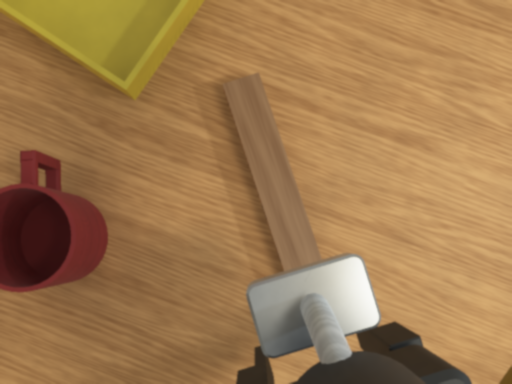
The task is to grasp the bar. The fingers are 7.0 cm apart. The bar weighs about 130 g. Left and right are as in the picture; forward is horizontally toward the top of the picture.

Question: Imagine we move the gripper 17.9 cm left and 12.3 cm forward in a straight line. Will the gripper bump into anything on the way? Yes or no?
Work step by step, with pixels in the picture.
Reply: Path of the gripper's tip: (312, 345) to (84, 186)
Height above the table: 7.0 cm to 7.0 cm
After 16.3 cm, a finger hits the mug at (74, 226).
Answer: Yes
